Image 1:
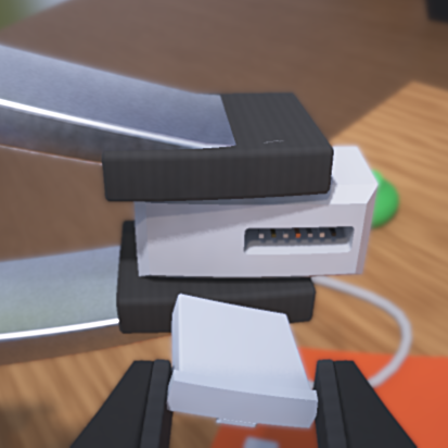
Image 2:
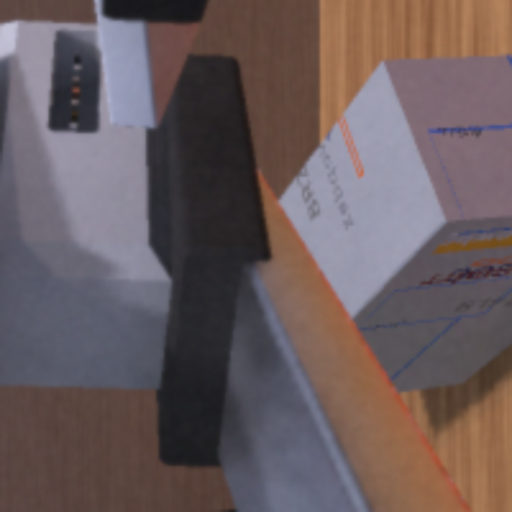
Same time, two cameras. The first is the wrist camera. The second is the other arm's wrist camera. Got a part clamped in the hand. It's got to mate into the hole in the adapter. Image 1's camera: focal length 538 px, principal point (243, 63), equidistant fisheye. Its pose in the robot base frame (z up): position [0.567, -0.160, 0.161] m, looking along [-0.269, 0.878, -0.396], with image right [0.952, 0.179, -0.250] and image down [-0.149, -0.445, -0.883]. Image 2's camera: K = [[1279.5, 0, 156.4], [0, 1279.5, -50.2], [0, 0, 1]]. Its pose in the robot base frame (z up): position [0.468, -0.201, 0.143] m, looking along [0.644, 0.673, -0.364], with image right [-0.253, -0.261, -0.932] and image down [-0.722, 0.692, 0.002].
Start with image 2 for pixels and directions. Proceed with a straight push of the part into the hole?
No. Tilt the part's rear end 9° to the right and 3° toward the viewer, pivoting on its leading end. Roll it 16° anticlockwise, as seen from its rear end. Move the part 8 mm to the left and 11 mm away from the viewer. Then push it straight in.
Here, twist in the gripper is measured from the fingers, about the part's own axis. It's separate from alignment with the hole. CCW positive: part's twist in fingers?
-17°
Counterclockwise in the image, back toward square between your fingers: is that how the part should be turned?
Yes
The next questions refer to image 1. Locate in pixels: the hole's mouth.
(299, 240)
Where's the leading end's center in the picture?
(229, 315)
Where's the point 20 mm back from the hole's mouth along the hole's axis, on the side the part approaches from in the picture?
(320, 326)
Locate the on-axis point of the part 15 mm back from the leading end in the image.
(240, 378)
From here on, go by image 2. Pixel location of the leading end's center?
(157, 75)
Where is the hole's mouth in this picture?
(76, 78)
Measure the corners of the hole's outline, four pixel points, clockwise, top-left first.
(55, 29), (102, 31), (99, 133), (47, 131)
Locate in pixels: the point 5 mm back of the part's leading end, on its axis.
(152, 31)
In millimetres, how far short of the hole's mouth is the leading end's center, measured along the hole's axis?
9 mm
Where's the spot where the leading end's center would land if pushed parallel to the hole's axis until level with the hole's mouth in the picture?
(150, 150)
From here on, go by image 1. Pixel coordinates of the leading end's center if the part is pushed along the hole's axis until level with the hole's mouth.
(228, 278)
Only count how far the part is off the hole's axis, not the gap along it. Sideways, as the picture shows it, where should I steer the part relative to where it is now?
Further right
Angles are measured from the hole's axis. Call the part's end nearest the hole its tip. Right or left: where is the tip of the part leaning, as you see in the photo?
left
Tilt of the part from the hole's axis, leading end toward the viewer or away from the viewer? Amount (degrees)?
8° away
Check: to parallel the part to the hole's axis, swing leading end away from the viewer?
No
